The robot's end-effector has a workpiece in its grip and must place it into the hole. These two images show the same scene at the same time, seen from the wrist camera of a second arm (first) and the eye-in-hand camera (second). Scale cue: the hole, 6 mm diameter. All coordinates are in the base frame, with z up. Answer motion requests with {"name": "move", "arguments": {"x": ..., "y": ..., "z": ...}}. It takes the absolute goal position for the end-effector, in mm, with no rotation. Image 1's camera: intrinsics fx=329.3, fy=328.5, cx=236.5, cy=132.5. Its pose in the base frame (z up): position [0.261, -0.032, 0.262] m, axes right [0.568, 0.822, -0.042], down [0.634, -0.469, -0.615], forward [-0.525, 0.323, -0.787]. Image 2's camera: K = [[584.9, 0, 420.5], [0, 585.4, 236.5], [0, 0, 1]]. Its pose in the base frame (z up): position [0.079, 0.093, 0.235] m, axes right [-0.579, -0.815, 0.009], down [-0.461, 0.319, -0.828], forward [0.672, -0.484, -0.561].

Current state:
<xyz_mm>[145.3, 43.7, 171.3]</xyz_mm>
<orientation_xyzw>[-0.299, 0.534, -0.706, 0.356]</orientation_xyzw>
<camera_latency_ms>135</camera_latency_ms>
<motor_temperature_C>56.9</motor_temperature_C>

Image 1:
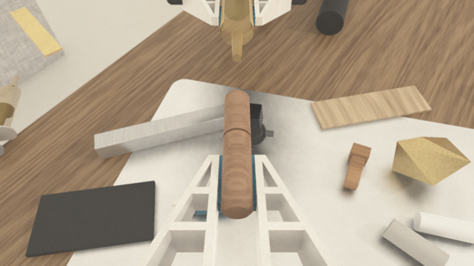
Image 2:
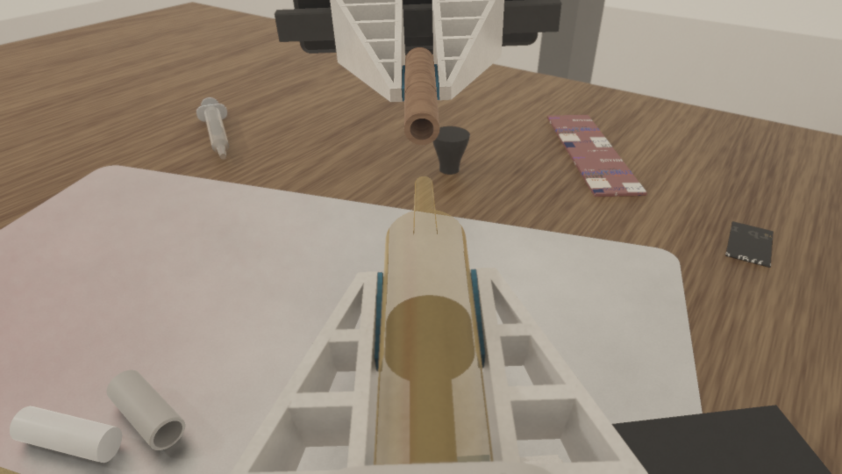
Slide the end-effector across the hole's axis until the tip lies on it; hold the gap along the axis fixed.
{"name": "move", "arguments": {"x": 145.3, "y": 43.7, "z": 171.3}}
